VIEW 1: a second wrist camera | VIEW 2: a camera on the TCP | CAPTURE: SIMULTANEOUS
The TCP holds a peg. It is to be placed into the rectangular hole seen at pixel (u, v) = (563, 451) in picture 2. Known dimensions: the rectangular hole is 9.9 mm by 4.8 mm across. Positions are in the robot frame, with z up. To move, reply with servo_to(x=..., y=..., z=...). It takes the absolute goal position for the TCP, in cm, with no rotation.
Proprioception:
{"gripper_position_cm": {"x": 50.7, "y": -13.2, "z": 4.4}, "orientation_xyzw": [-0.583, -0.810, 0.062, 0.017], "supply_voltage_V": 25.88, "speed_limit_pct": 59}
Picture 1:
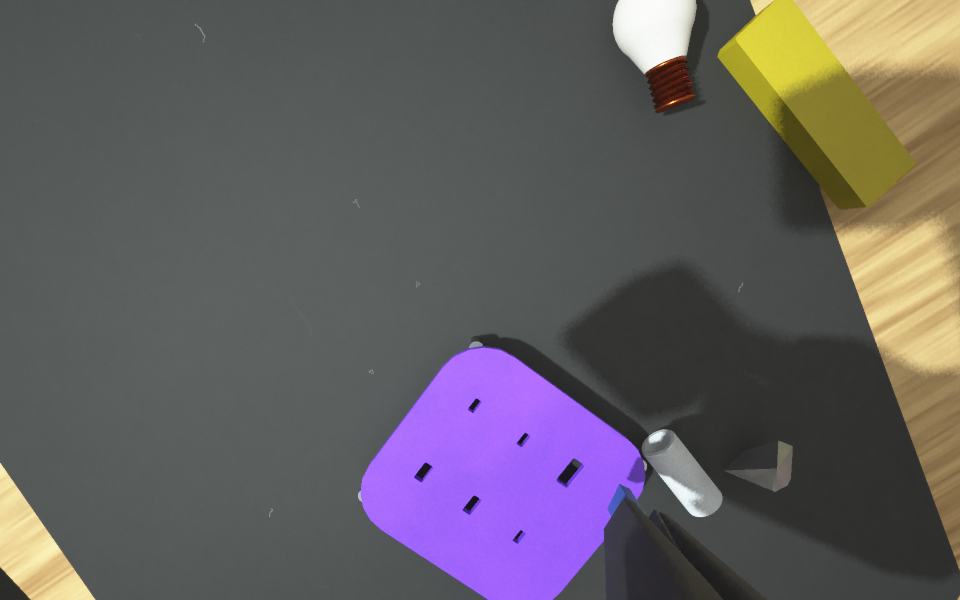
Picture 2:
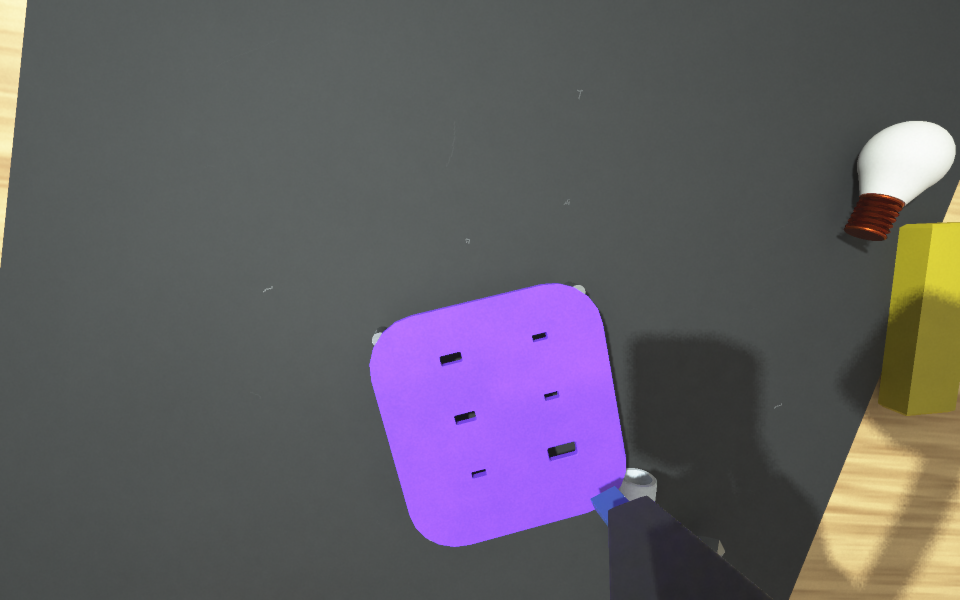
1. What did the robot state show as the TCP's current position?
{"x": 50.7, "y": -13.2, "z": 4.4}

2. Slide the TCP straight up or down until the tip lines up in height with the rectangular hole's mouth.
servo_to(x=50.7, y=-13.2, z=2.8)

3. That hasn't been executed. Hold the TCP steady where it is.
servo_to(x=50.7, y=-13.2, z=4.4)
